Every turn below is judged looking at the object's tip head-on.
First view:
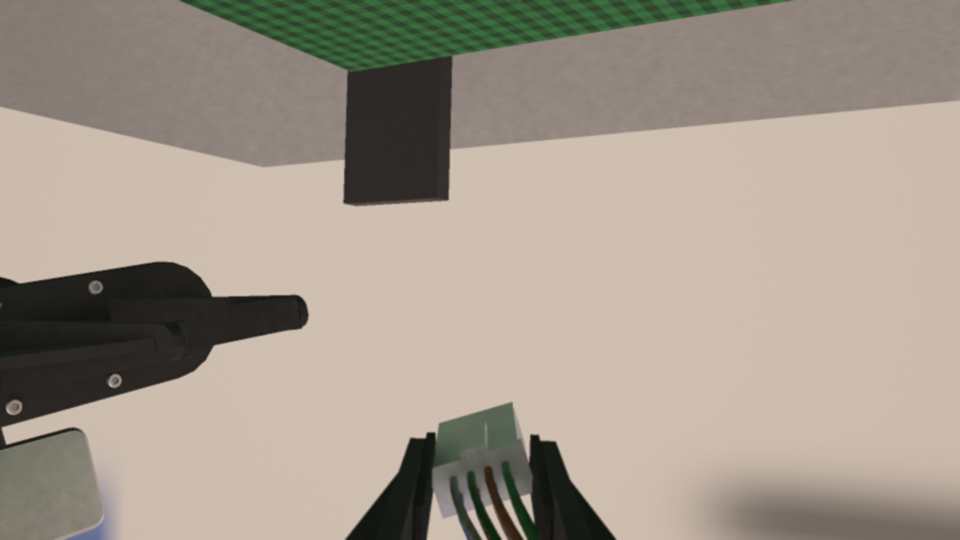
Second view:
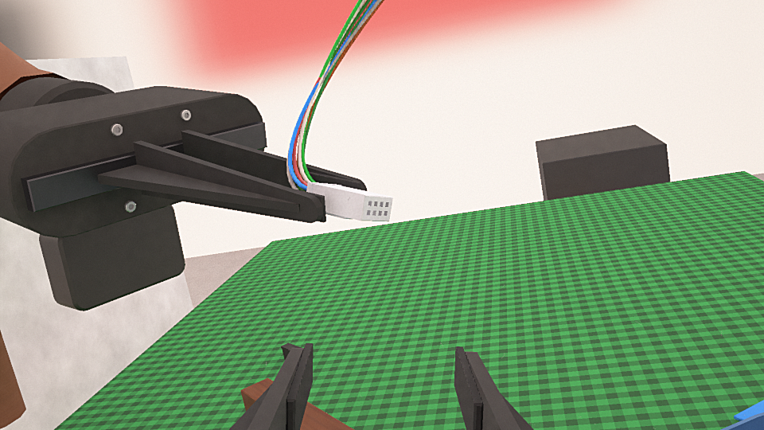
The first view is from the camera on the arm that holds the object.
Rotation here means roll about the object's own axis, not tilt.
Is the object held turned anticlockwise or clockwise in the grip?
Clockwise
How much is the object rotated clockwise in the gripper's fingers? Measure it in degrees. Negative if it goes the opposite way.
18
